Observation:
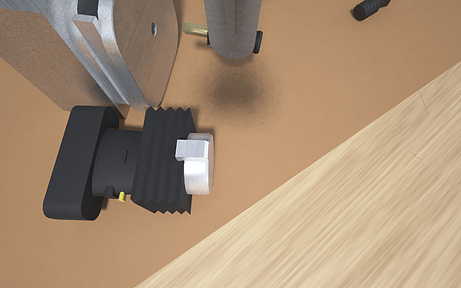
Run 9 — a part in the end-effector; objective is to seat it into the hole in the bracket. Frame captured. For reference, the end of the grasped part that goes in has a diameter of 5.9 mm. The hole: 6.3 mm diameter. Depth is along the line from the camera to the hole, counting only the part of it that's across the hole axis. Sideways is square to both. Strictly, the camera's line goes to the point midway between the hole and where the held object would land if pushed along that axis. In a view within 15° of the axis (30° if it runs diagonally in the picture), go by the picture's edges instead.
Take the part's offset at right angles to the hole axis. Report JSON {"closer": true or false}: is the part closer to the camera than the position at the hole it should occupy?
{"closer": false}
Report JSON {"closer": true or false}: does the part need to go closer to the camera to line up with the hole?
{"closer": true}
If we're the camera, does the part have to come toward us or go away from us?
toward us
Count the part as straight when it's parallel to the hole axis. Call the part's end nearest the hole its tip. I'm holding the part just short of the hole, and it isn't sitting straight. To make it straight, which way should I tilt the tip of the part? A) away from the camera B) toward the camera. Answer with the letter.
A
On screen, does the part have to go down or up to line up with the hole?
Down
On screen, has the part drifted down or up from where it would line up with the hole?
Up
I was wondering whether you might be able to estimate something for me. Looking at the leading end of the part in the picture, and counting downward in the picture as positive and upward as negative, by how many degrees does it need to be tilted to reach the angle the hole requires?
+4°
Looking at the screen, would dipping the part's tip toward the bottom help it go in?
Yes
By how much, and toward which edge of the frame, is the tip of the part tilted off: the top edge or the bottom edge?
4° toward the top edge
